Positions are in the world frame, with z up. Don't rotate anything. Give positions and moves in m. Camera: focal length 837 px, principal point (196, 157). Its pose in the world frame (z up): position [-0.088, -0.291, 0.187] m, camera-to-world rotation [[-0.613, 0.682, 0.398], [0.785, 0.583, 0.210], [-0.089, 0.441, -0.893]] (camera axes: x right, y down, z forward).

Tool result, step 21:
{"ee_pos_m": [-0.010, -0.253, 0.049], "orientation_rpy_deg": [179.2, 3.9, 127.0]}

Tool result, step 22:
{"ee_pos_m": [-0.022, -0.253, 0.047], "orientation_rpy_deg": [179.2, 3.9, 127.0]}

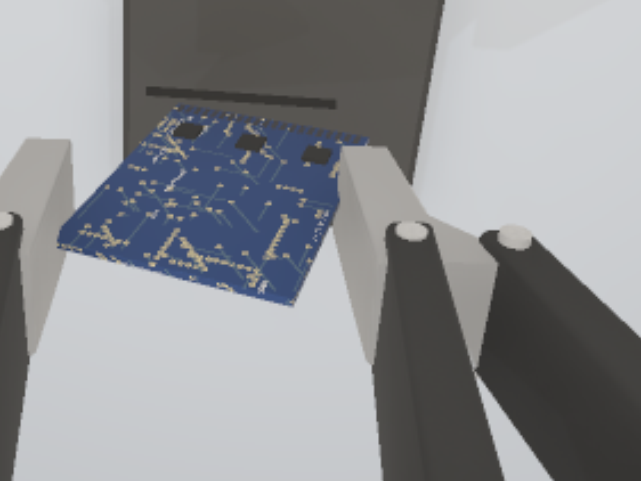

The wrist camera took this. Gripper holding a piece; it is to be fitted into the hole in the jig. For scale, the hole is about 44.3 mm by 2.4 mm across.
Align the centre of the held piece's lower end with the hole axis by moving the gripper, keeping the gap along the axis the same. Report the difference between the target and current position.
[0.003, -0.006, 0.000]
